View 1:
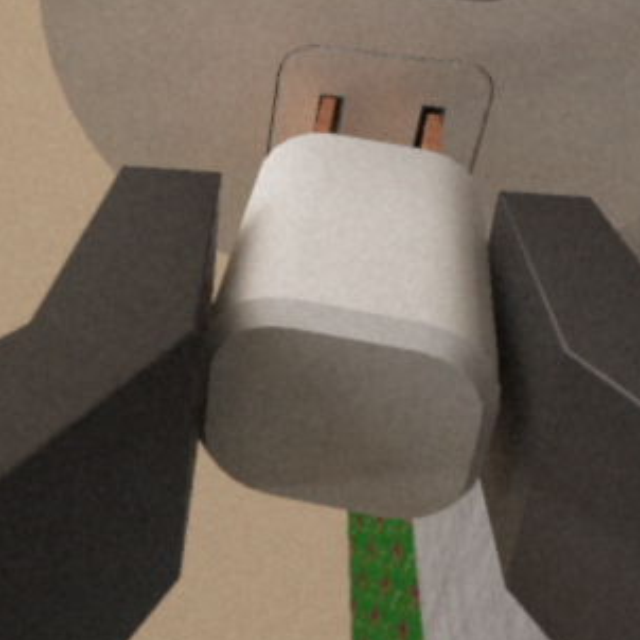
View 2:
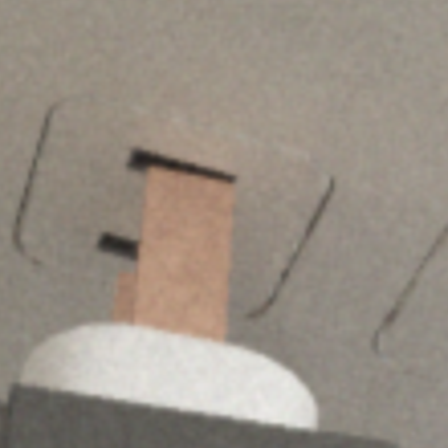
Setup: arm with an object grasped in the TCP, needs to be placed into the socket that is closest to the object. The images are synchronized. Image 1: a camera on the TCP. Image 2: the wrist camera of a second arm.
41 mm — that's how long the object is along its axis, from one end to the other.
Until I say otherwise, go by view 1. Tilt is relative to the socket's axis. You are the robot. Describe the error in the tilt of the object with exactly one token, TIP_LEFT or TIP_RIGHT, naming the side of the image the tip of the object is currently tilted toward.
TIP_RIGHT

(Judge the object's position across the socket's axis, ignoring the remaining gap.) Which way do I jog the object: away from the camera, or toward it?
away

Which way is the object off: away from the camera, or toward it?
toward

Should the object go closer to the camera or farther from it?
Farther

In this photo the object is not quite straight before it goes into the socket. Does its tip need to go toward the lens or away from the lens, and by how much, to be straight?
Toward the lens, 6°

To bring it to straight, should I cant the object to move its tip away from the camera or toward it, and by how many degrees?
Tip toward the camera, 6°
